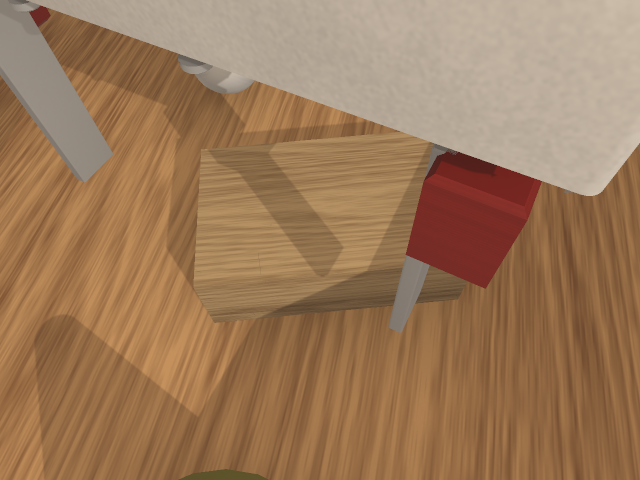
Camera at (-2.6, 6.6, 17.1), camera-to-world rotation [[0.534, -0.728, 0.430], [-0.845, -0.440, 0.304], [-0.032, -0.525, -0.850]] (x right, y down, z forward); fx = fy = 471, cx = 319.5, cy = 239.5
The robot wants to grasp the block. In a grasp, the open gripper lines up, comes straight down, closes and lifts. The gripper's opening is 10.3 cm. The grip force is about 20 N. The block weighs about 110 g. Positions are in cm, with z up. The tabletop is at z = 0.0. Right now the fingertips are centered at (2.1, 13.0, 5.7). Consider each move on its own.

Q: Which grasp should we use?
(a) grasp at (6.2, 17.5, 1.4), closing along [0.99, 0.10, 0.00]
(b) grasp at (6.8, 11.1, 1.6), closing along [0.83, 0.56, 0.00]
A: (b)
